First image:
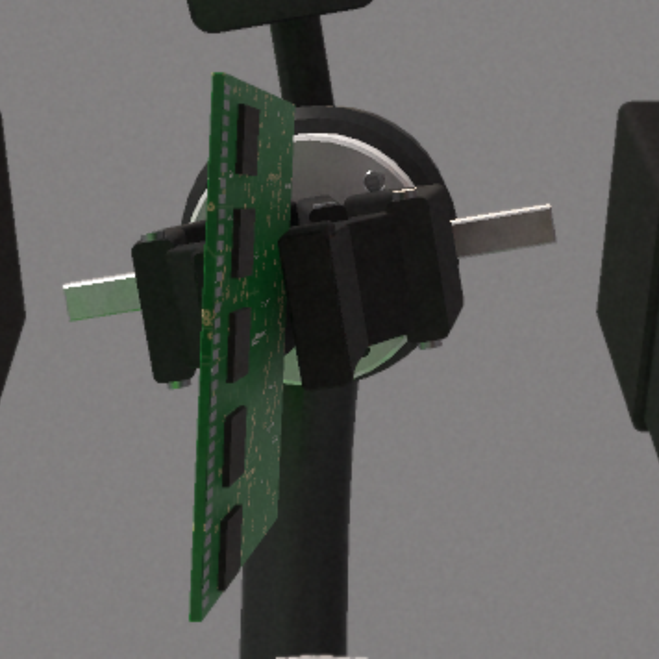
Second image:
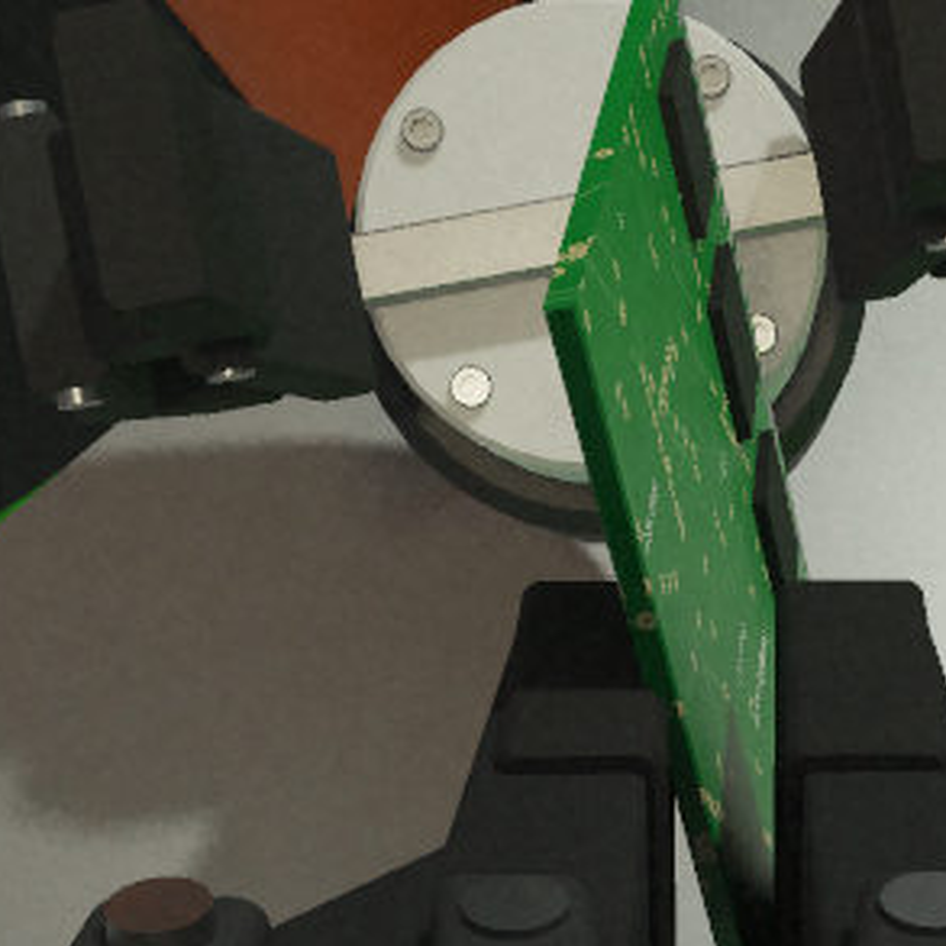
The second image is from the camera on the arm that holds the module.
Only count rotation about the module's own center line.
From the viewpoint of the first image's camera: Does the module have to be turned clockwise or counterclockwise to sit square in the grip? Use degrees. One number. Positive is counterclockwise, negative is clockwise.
12
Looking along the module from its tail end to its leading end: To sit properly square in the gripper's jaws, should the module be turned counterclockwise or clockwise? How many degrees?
clockwise, 12°
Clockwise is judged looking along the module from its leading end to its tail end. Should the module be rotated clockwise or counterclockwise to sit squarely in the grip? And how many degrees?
counterclockwise, 12°
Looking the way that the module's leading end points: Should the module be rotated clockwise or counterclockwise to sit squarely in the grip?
clockwise
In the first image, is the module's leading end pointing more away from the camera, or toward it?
toward
